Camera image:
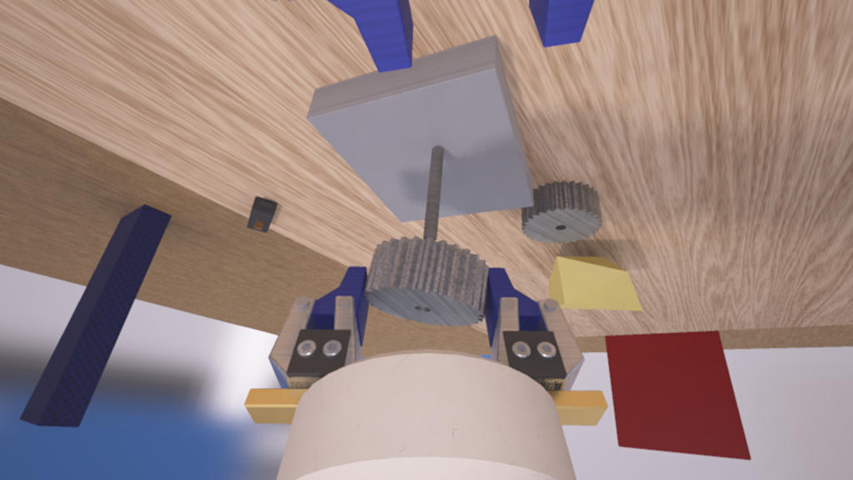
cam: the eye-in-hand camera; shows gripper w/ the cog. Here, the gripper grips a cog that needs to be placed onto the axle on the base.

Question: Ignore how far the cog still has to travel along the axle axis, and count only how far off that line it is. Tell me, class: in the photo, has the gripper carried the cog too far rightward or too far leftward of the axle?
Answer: It has carried it too far rightward.
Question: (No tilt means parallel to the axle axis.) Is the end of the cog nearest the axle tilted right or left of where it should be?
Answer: right
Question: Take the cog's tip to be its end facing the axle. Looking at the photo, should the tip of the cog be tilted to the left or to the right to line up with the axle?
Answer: To the left.
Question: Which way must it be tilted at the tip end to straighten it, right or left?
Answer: left
